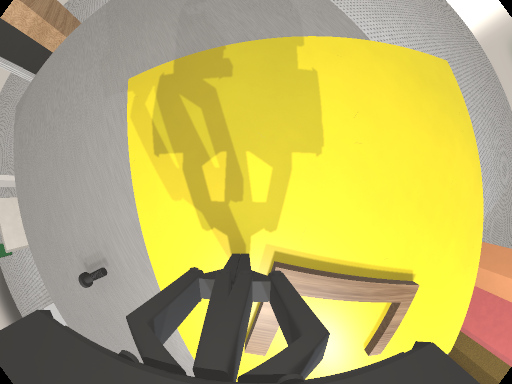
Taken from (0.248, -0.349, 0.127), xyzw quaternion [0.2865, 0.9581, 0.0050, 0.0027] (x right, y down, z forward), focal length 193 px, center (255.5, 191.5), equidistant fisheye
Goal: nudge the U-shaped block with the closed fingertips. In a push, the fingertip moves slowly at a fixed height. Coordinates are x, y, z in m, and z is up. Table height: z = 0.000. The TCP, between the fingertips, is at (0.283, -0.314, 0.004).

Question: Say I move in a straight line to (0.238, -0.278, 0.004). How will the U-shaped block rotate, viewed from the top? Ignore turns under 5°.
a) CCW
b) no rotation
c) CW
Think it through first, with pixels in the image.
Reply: The push goes from (240, 261) to (324, 265).
In the image, it goes mostly right.
The center of mass is at (347, 310).
The push's line passes above the center of mass.
Pushing right, above the center of mass, turns it clockwise.
Answer: c
